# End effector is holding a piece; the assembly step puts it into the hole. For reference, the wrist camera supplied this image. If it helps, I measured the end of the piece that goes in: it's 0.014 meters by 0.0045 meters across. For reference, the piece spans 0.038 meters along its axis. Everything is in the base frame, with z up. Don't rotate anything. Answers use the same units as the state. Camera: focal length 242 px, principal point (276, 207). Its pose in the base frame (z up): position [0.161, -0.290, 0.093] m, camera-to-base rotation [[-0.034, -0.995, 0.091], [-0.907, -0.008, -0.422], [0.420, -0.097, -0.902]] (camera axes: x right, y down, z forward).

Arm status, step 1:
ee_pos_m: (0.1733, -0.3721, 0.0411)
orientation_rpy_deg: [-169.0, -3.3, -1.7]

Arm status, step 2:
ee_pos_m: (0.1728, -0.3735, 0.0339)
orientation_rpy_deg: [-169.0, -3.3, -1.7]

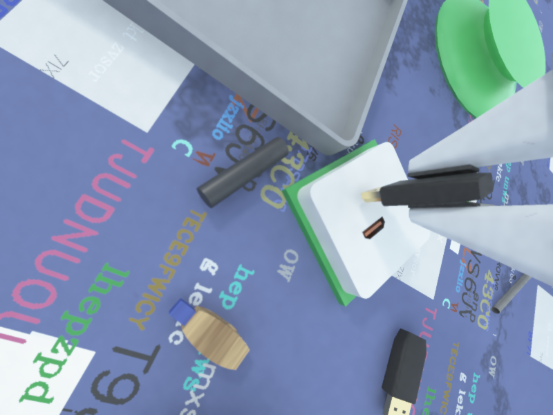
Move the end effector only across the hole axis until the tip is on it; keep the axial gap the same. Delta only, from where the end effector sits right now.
(-0.0145, -0.0033, 0.0000)
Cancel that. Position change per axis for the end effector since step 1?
(-0.0005, -0.0014, -0.0072)
